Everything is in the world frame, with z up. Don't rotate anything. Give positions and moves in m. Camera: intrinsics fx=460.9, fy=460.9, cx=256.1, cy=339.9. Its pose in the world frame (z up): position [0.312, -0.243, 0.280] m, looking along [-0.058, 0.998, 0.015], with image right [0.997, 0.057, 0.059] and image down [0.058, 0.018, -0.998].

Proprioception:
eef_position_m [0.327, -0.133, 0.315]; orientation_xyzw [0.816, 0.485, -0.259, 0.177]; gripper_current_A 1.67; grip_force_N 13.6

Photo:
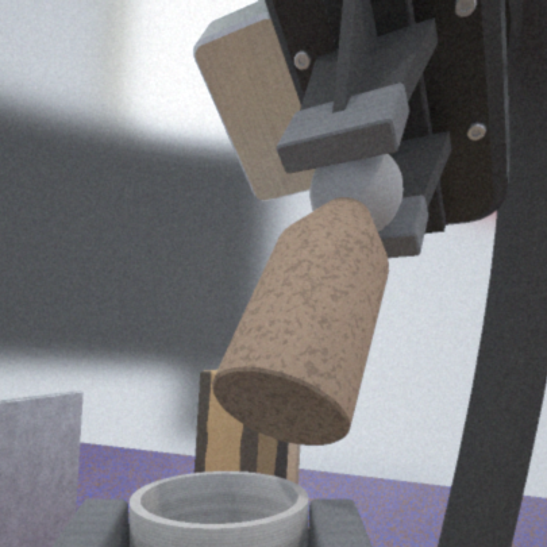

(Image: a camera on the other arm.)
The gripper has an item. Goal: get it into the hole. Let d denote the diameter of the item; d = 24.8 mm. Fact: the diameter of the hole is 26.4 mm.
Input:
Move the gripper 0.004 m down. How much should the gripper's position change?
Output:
[0.000, 0.000, -0.004]
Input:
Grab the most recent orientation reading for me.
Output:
[0.816, 0.485, -0.259, 0.177]
